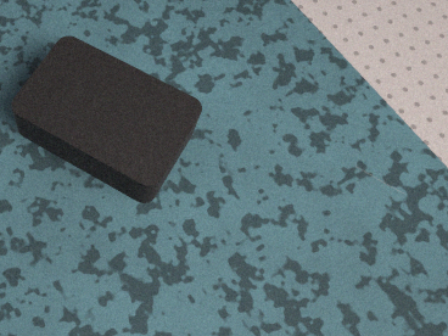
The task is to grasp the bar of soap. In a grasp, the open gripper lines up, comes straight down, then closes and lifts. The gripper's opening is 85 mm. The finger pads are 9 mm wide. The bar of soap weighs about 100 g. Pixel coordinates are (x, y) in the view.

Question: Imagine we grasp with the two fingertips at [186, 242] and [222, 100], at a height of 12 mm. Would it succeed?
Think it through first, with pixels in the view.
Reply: Way in: clear.
Between the pads: nothing. They close 6 mm to the side of it.
Answer: No.
